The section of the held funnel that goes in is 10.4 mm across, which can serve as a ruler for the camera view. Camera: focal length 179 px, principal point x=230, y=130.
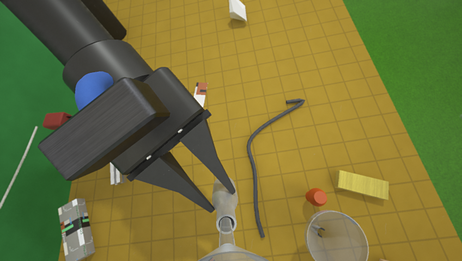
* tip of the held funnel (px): x=225, y=222
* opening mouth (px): x=226, y=224
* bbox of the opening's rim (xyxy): [218, 216, 234, 232]
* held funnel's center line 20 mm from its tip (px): x=226, y=241
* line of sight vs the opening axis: 30°
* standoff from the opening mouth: 2.0 mm
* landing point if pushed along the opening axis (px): x=225, y=220
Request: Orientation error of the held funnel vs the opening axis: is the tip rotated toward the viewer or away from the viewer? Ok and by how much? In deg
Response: 4° toward
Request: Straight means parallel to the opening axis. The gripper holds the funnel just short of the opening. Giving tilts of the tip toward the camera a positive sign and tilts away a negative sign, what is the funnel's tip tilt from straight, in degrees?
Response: +4°
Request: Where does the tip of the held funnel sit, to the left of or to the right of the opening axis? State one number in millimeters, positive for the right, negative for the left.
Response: -0.5
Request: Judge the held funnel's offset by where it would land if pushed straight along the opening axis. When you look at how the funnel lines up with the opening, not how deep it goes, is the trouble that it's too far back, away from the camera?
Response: No
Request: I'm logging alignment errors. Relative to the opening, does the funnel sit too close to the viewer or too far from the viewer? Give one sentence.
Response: It sits too close to the viewer.
